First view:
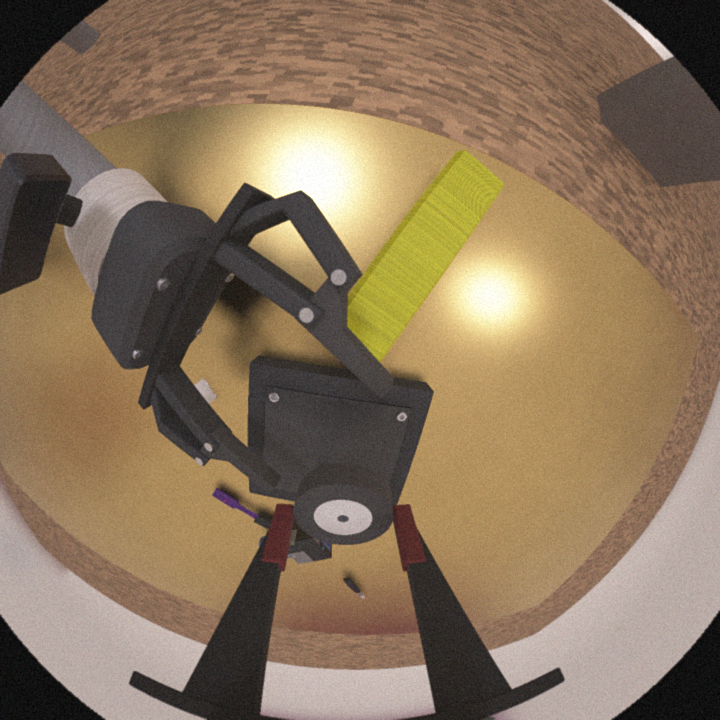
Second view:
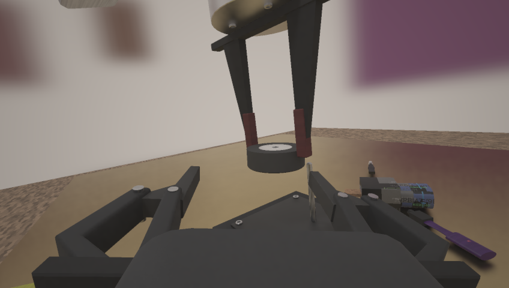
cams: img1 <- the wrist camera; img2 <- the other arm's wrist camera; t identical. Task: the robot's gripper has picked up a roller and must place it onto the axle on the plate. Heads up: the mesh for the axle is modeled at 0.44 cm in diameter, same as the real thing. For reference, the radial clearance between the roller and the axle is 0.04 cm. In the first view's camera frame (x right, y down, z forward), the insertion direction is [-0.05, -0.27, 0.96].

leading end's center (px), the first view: (344, 496)
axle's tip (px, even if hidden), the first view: (316, 522)
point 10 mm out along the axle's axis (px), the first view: (315, 537)
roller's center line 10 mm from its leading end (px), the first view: (343, 512)
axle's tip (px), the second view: (309, 162)
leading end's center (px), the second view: (275, 165)
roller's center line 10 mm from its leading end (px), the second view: (275, 152)
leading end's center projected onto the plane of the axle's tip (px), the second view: (276, 168)
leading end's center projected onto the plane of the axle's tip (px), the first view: (344, 493)
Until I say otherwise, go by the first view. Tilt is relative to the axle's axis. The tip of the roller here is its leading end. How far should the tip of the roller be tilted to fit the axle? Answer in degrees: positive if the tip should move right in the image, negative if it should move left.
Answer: -2.3°
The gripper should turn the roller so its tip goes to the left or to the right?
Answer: So the tip goes to the left.
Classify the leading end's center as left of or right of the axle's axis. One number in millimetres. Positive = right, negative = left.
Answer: +13
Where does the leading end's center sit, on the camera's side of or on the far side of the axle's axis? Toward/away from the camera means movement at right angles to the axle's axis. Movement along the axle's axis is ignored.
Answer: camera's side
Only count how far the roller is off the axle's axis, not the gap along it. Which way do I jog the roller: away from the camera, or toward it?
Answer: away
